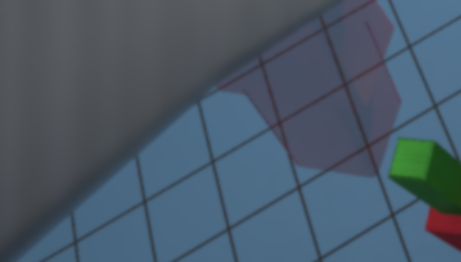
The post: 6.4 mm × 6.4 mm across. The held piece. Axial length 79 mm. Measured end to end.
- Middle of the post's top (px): [410, 158]
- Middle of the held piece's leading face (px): [350, 132]
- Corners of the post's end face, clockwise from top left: [399, 139], [430, 142], [421, 177], [389, 174]
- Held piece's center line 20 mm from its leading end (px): [309, 59]
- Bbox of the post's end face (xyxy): [389, 139, 430, 177]
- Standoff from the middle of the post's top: 21 mm
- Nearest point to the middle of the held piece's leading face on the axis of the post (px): [350, 112]
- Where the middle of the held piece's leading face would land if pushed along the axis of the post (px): [410, 175]

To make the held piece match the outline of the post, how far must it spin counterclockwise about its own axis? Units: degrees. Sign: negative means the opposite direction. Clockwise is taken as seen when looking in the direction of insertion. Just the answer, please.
0

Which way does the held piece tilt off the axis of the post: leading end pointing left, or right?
Left

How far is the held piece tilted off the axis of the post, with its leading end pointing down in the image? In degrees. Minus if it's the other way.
6

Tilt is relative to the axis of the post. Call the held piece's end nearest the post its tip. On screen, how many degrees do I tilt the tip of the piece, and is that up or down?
6°, up

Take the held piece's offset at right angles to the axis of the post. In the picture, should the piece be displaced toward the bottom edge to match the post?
No

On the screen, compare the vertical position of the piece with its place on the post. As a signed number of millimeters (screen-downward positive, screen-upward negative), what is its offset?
+3 mm
